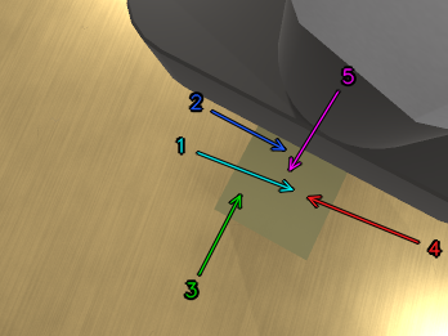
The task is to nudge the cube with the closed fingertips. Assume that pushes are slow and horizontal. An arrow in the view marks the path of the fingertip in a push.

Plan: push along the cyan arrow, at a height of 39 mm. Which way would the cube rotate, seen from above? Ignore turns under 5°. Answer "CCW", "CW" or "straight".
straight
